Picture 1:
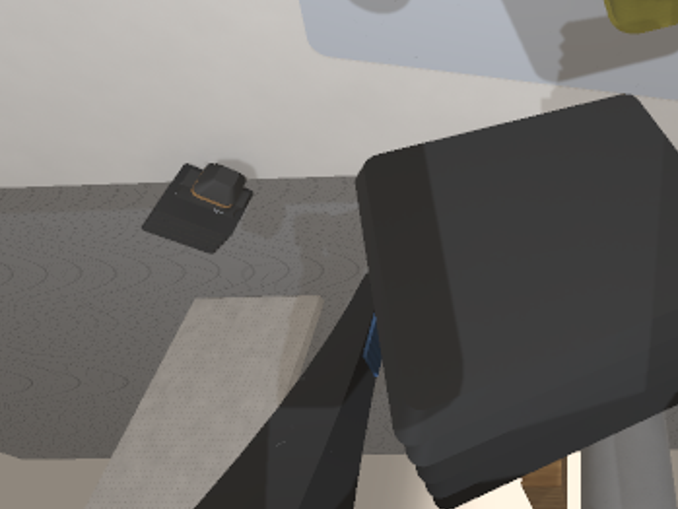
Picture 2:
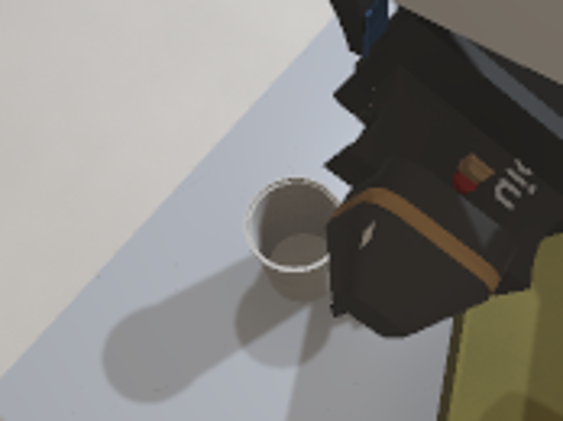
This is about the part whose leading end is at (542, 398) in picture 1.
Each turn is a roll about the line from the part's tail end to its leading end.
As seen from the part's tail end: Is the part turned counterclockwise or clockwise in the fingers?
Counterclockwise
